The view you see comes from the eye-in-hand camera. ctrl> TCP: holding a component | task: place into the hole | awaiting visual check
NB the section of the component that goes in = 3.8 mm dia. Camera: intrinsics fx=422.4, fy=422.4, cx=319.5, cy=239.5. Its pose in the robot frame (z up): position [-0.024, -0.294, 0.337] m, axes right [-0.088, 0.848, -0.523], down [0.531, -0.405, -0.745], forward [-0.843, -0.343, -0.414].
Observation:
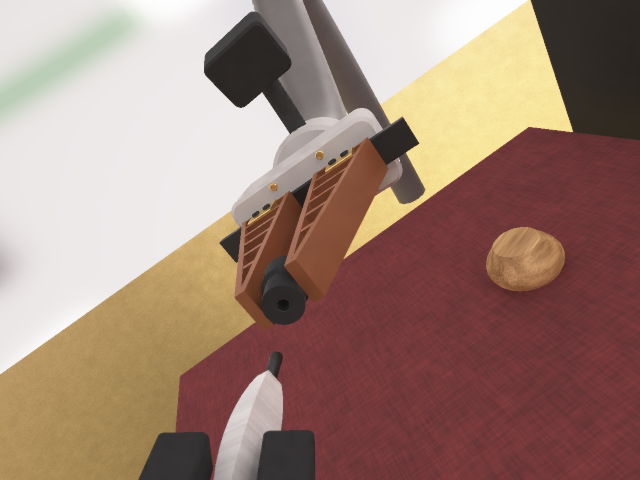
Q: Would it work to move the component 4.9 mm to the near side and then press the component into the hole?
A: No. Tilt the component's rear end 6.2° right and 4.9° to the near side, pivoting on its leading end. Then make that move, and guide it straight in.

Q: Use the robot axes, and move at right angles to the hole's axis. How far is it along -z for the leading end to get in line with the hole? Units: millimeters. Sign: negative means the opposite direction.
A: -3.8

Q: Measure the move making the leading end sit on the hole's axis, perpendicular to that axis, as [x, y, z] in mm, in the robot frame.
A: [-1.1, 2.8, 3.8]

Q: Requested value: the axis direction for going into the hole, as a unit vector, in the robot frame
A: [-0.97, -0.19, -0.13]
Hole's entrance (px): [283, 305]
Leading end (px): [276, 356]
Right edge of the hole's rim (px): [289, 306]
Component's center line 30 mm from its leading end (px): [249, 442]
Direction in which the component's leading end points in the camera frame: [0.11, -0.40, 0.91]
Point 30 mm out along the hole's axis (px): [275, 360]
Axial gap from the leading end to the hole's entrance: 21.4 mm
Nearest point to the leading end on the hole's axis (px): [277, 342]
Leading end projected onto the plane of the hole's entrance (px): [282, 318]
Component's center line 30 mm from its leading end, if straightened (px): [265, 436]
